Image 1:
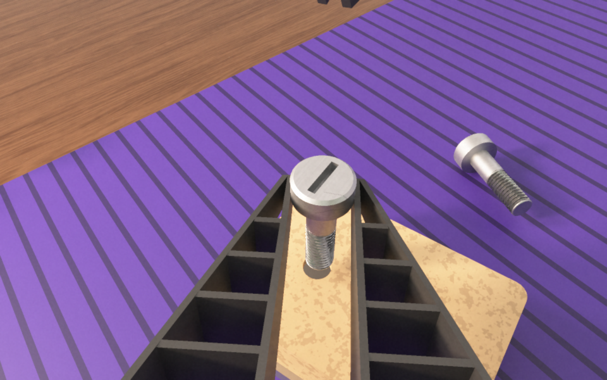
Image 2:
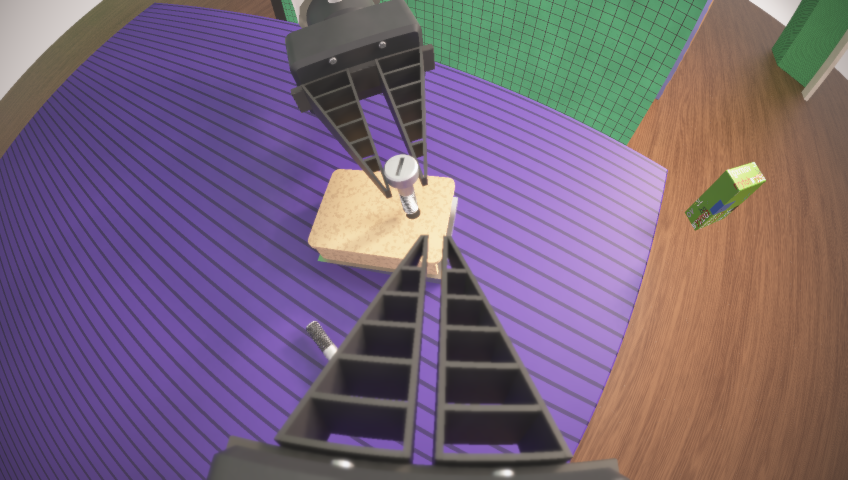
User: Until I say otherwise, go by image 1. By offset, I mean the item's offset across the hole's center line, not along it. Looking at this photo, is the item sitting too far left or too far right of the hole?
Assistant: It's sitting too far right.
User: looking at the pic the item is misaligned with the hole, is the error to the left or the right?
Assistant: to the right
